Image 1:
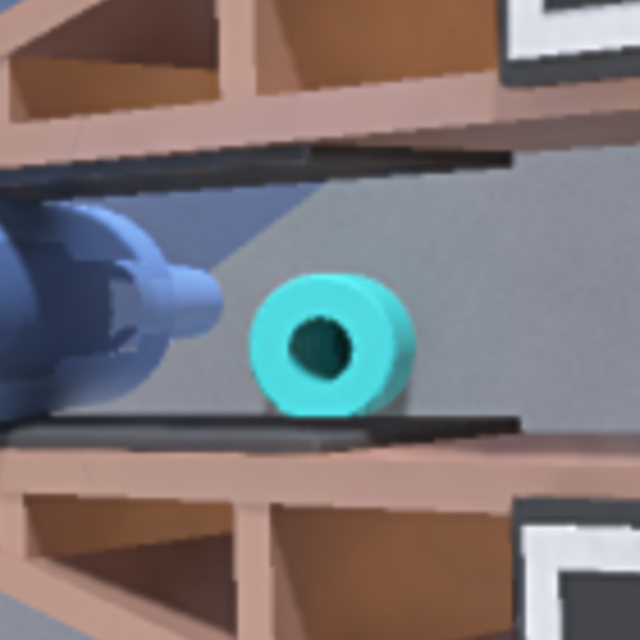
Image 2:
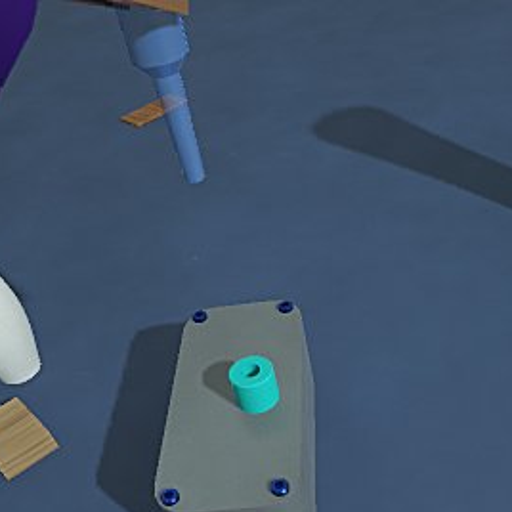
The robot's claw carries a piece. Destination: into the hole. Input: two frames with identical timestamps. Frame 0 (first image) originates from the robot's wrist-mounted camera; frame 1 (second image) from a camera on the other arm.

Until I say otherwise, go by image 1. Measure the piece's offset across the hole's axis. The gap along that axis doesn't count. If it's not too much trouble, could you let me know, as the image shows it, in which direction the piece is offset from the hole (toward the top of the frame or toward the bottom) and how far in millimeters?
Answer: Toward the top of the frame, 4.7 mm
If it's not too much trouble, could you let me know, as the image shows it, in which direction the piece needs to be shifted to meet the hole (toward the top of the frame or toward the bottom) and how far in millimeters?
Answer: Toward the bottom of the frame, 4.7 mm
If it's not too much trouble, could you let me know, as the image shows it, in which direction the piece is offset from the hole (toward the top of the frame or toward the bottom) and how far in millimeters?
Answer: Toward the top of the frame, 4.7 mm
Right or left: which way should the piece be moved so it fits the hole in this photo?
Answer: left
